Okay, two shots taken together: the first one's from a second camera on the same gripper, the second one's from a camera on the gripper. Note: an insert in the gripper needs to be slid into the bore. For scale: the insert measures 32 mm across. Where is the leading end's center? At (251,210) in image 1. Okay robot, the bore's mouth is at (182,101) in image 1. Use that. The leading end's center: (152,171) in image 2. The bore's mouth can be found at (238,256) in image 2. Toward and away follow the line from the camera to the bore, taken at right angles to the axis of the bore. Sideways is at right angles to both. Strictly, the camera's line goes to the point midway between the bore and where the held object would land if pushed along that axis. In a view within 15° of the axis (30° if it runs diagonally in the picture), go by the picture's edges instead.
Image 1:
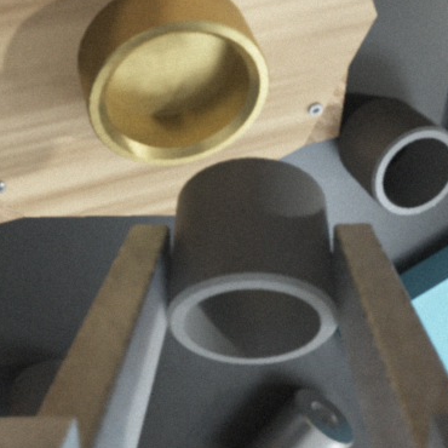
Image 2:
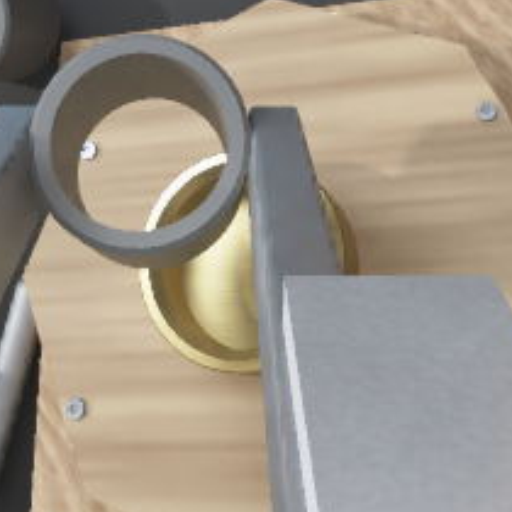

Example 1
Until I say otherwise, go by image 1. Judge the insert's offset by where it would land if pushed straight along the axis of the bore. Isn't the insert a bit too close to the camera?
No
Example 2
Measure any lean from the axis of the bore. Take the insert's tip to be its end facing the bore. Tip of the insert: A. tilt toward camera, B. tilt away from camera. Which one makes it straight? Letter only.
A
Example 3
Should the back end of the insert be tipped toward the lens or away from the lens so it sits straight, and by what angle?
Away from the lens, 7°
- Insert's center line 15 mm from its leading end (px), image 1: (251,268)
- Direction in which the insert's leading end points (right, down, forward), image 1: [-0.01, -0.78, 0.63]
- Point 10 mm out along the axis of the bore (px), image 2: (222,248)
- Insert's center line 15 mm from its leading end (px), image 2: (146,155)
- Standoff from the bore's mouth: 25.5 mm
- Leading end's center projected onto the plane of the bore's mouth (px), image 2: (200,200)
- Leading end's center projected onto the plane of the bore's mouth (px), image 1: (218,128)
